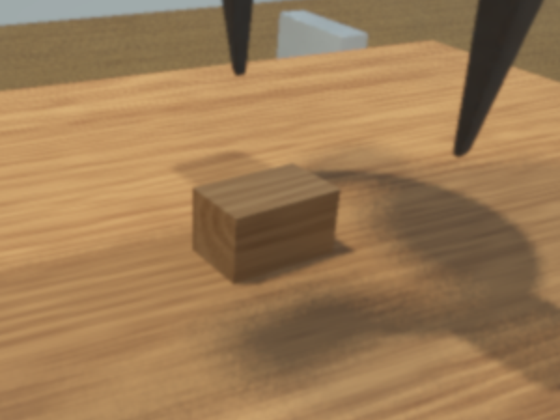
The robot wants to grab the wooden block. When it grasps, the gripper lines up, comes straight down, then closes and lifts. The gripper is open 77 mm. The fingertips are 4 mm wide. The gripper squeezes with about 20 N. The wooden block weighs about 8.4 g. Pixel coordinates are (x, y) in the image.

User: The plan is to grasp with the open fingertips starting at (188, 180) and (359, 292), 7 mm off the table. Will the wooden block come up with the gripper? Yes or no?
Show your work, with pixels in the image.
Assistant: Way in: clear.
The fingers overlap it by 12 mm from their tips.
Width at the pads: 20 mm
Once gripped, the pads press on it head-on.
Weight: about 8.4 g
Center of mass: (264, 220), 0 mm horizontally from the middle of where it's gripped
The pads can hold that.
Answer: Yes
